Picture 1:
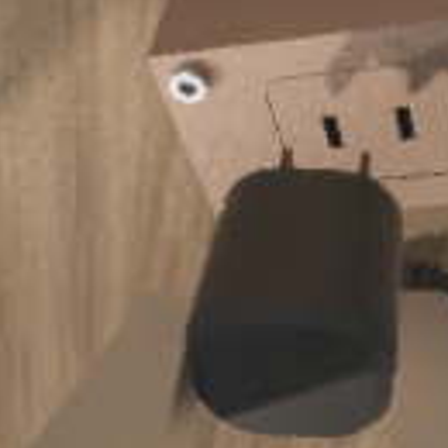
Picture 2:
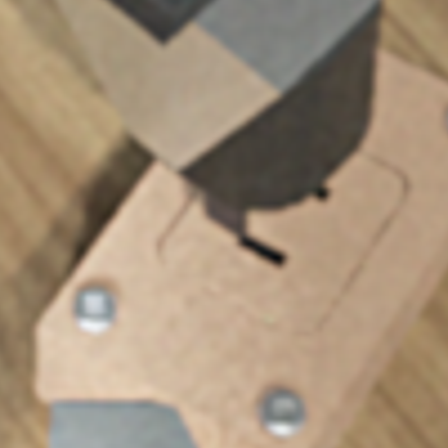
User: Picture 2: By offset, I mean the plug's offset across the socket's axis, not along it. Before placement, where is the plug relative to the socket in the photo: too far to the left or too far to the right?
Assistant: It's too far to the left.

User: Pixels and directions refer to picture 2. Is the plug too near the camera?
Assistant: Yes

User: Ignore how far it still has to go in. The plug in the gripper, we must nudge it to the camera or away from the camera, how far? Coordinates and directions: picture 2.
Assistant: Away from the camera, 4.6 mm.

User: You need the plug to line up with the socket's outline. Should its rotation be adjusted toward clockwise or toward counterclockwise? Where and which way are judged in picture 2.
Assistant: It should be adjusted toward counterclockwise.

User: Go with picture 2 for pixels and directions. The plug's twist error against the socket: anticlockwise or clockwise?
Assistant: The twist error is clockwise.

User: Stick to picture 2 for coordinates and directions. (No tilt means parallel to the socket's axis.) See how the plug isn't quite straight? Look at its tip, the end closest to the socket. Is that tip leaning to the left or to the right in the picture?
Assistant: Right

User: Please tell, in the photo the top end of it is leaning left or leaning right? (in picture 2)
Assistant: left

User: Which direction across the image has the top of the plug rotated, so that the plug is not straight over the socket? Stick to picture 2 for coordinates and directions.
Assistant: Left
